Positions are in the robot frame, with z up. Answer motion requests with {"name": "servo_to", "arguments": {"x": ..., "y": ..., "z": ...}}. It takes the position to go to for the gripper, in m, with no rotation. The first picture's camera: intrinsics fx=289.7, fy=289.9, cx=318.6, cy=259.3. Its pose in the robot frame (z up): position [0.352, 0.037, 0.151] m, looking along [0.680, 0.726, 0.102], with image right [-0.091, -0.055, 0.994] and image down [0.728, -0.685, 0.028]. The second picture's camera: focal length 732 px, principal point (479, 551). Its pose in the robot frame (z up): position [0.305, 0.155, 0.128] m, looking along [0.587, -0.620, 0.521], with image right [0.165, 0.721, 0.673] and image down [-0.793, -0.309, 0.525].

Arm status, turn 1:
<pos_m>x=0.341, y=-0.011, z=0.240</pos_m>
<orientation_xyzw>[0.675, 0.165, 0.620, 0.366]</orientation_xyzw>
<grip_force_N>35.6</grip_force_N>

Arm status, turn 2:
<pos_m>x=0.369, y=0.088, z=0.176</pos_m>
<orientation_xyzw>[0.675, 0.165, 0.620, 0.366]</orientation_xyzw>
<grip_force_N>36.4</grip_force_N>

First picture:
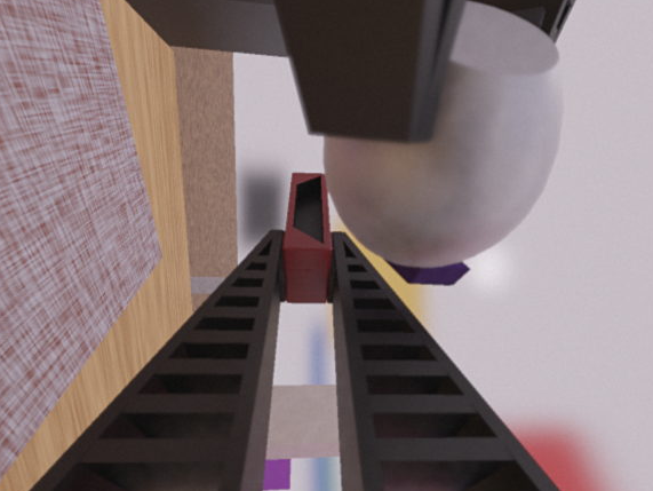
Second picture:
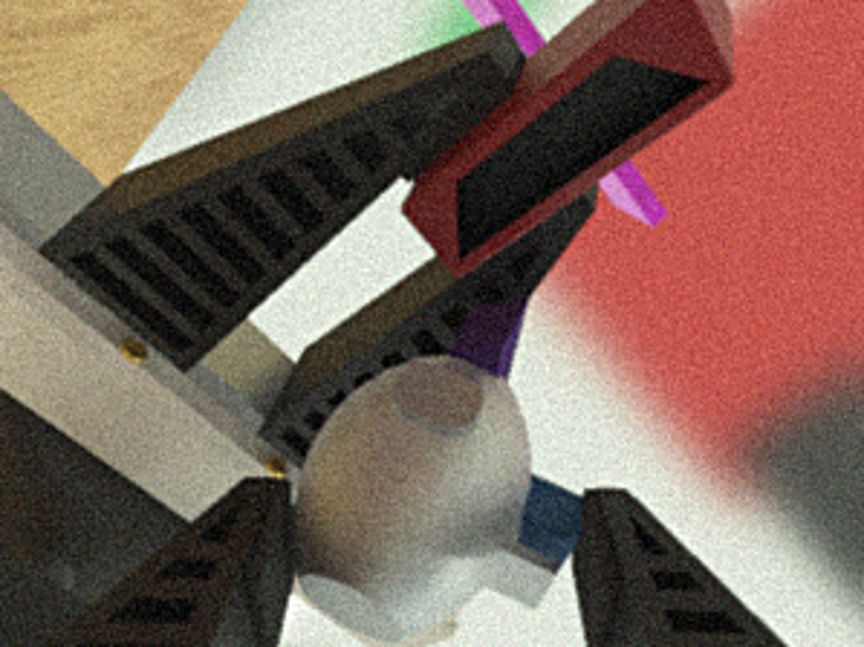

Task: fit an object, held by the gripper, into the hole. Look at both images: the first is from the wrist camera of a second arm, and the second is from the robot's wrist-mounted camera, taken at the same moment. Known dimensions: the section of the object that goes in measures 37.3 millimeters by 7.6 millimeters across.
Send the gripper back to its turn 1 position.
{"name": "servo_to", "arguments": {"x": 0.341, "y": -0.011, "z": 0.240}}
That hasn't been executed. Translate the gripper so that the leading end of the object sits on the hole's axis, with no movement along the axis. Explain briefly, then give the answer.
Now at x=0.369, y=0.088, z=0.176
Move by x=0.001, y=0.026, z=-0.018
x: 0.369 + 0.001 = 0.370
y: 0.088 + 0.026 = 0.114
z: 0.176 - 0.018 = 0.158
Answer: {"name": "servo_to", "arguments": {"x": 0.370, "y": 0.114, "z": 0.158}}
